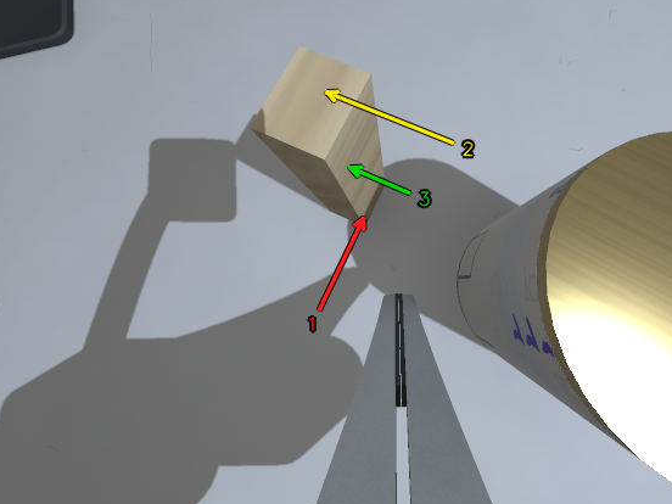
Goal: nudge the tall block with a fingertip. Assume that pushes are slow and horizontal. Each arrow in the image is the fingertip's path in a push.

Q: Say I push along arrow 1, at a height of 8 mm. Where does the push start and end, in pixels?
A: From (319, 309) to (363, 218)

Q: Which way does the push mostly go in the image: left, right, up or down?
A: up

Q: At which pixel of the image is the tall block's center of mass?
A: (343, 166)

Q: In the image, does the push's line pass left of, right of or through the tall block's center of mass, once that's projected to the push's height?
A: Right of it

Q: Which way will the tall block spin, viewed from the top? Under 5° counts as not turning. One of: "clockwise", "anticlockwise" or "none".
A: anticlockwise
